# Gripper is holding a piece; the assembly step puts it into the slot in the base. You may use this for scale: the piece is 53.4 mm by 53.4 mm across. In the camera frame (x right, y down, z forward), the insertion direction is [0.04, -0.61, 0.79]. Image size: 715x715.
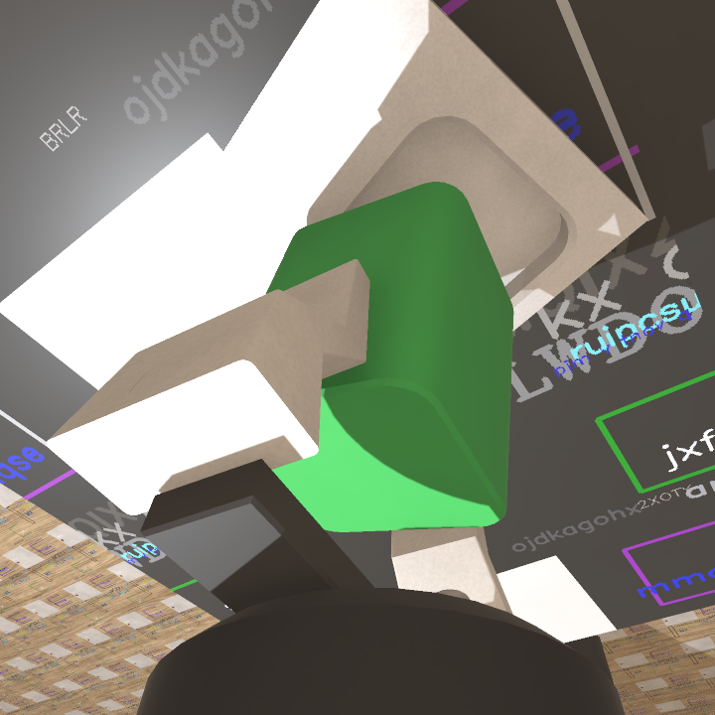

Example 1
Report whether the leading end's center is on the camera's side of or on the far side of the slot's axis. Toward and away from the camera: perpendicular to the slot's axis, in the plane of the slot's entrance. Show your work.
Leading end at (403, 278), slot at (444, 250)
Gap along the axis ≈ 11.3 mm
Pushed straight in, it lands at (402, 260)
Its miss has a component of 4.2 px away from the camera
Scale that way ≈ 2.93 px/mm
Offset = 4.2 / 2.93 = 1.4 mm
So: far side
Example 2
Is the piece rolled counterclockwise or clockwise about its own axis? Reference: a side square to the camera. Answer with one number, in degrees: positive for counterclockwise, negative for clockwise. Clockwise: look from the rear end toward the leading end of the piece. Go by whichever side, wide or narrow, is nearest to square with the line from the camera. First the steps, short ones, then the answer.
Across its leading end, its midline runs from (330, 299) to (488, 255)
Square to the camera, that would run from (318, 259) to (489, 298)
So it's rolled about 35° counterclockwise
So: 35
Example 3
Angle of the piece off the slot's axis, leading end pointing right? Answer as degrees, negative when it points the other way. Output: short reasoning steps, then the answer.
Leading end at (403, 278)
50 mm back along its center line: (370, 415)
If it were straight, that would be at (408, 391)
The difference has a component of 42.5 px left
At about 4.36 px/mm, that's 42.5 / 4.36 = 9.7 mm
Its rear end leans asin(9.7 / 50) = 11° that way, so its leading end points right
So: 11
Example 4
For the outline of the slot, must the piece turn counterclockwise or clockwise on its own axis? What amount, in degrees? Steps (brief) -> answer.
Across its leading end, its midline runs from (330, 299) to (488, 255)
Matched to the slot, that would run from (352, 320) to (466, 226)
So it's rolled about 24° clockwise
So: counterclockwise, 24°
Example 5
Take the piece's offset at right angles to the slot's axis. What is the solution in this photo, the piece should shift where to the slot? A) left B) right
B
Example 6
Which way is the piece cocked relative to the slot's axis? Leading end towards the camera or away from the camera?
towards
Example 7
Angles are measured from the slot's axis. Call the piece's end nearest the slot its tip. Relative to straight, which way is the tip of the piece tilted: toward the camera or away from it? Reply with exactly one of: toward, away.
toward
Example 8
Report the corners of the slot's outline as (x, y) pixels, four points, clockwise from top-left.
(441, 105), (586, 238), (447, 358), (310, 261)
